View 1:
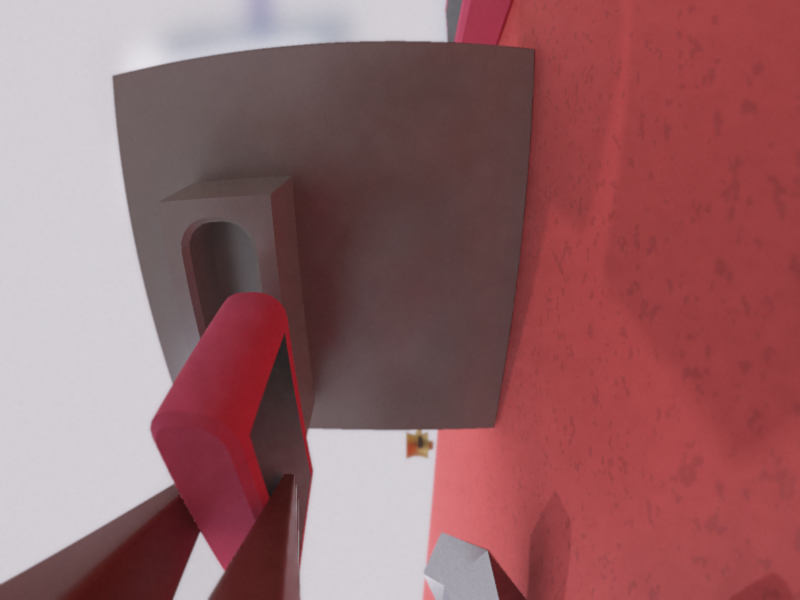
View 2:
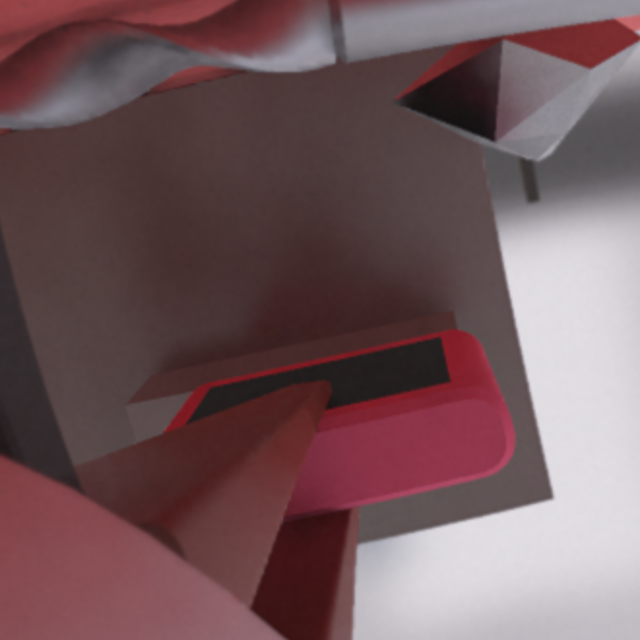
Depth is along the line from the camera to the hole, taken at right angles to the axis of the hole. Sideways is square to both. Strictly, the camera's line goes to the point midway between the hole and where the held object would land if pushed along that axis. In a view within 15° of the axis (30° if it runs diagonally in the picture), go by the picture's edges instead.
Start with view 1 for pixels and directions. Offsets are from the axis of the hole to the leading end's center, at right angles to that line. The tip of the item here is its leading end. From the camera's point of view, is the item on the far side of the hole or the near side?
The far side
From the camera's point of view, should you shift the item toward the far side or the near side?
The near side
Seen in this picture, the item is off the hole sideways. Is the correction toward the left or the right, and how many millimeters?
Toward the left, 14 mm
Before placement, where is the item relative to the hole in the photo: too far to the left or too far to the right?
It's too far to the right.
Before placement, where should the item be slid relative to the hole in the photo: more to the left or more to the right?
It should be slid more to the left.
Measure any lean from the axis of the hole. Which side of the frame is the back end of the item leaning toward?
Right
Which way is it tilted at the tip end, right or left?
left
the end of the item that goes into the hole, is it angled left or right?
left
